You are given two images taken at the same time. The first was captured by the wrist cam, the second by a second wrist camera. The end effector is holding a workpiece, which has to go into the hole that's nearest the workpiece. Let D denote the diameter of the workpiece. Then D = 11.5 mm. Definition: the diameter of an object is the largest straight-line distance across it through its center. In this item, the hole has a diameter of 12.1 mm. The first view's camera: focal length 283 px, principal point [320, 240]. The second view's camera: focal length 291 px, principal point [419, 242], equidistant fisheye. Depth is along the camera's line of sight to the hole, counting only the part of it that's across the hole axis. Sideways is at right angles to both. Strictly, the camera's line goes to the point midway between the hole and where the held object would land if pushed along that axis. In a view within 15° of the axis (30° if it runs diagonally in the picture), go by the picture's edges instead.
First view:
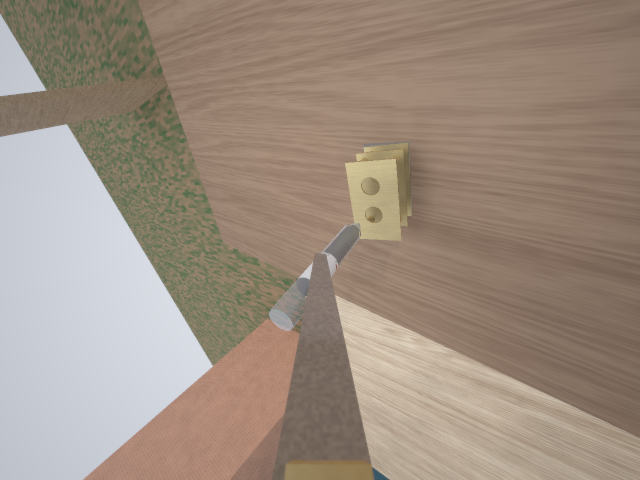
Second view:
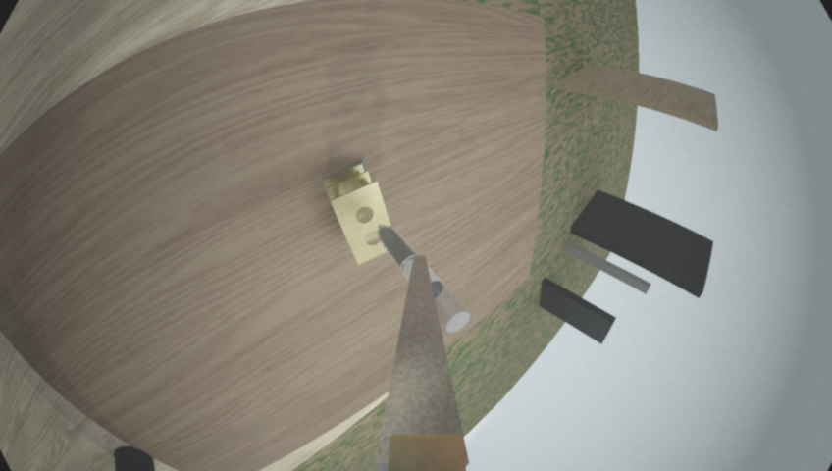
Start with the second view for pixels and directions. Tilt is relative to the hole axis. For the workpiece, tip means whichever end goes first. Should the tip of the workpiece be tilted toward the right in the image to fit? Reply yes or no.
yes
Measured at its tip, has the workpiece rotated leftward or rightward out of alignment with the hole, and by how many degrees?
Leftward, 3°
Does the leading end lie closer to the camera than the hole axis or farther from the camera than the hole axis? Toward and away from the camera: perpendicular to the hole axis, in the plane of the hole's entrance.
farther
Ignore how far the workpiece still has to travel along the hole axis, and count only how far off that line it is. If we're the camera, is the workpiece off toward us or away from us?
away from us
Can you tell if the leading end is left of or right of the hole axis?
right
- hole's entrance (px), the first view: [373, 215]
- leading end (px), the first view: [358, 224]
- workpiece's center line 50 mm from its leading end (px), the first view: [320, 271]
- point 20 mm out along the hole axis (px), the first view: [364, 229]
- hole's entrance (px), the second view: [364, 214]
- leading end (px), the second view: [380, 226]
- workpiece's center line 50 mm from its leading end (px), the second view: [418, 274]
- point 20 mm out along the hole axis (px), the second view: [373, 229]
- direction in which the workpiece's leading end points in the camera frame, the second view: [-0.47, -0.50, 0.73]
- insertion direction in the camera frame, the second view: [-0.42, -0.51, 0.75]
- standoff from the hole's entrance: 17.3 mm
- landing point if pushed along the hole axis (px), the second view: [371, 213]
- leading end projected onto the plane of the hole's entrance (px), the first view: [366, 212]
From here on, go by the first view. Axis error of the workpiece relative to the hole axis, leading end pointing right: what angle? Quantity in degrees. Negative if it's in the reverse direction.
+3
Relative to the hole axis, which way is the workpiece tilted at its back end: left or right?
left
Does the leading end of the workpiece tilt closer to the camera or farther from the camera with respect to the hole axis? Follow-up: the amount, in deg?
closer, 1°
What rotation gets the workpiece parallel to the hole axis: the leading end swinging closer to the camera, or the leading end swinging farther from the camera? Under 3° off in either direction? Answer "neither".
neither
